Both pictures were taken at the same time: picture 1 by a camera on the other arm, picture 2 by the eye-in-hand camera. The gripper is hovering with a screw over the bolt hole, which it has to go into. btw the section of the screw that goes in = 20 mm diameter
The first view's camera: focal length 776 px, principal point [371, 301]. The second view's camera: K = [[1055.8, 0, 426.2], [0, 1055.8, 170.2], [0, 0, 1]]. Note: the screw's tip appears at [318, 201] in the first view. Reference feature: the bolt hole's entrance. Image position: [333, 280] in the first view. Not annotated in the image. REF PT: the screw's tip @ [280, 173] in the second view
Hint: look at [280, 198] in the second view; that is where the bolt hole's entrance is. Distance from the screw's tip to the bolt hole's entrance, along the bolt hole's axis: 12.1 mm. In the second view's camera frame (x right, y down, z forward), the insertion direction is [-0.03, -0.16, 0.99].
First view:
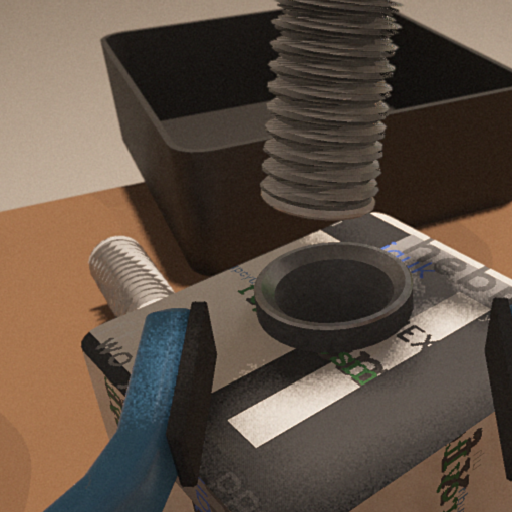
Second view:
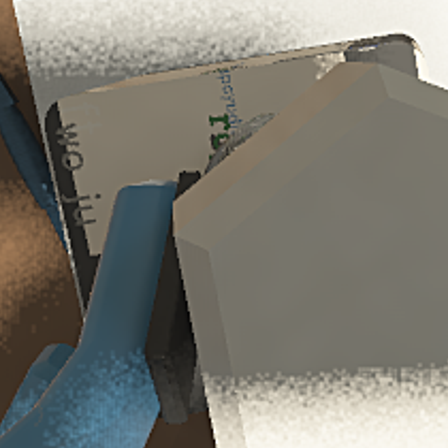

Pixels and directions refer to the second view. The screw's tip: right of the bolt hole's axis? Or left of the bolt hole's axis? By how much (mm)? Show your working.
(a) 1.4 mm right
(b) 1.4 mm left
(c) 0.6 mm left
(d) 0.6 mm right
Leading end at [280, 173], bolt hole at [280, 198]
Gap along the axis ≈ 12.1 mm
Pushed straight in, it lands at [288, 161]
Its miss has a component of 8.1 px right
Scale that way ≈ 5.91 px/mm
Offset = 8.1 / 5.91 = 1.4 mm
=> a

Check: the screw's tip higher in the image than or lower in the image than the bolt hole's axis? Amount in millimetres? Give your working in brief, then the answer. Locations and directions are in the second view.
Leading end at [280, 173], bolt hole at [280, 198]
Gap along the axis ≈ 12.1 mm
Pushed straight in, it lands at [288, 161]
Its miss has a component of 36.8 px up in the image
Scale that way ≈ 5.81 px/mm
Offset = 36.8 / 5.81 = 6.3 mm
=> higher, 6.3 mm

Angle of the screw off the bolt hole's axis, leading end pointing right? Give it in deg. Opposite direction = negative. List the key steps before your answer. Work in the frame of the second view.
Leading end at [280, 173]
50 mm back along its center line: [326, 220]
If it were straight, that would be at [230, 245]
The difference has a component of 95.7 px right
At about 8.99 px/mm, that's 95.7 / 8.99 = 10.6 mm
Its tail end leans asin(10.6 / 50) = 12° that way, so its leading end points left
=> -12

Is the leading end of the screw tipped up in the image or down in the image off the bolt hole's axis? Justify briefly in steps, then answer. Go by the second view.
Leading end at [280, 173]
50 mm back along its center line: [326, 220]
If it were straight, that would be at [230, 245]
The difference has a component of 22.7 px up in the image
At about 8.76 px/mm, that's 22.7 / 8.76 = 2.6 mm
Its tail end leans asin(2.6 / 50) = 3° that way, so its leading end points down in the image
=> down
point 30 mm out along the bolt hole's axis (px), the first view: [322, 112]
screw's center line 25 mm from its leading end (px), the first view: [333, 48]
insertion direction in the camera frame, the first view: [0.03, 0.82, 0.57]
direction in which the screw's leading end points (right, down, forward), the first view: [-0.13, 0.89, 0.43]
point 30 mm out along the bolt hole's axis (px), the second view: [257, 237]
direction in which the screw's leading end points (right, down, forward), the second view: [-0.24, -0.10, 0.97]
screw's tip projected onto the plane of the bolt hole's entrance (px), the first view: [322, 262]

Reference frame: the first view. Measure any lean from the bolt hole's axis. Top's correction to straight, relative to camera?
8° toward the camera.

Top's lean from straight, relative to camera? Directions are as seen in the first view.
8° away from the camera.

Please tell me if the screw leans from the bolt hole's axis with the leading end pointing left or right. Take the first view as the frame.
left

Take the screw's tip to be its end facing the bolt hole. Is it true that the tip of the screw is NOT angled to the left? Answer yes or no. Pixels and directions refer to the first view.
no
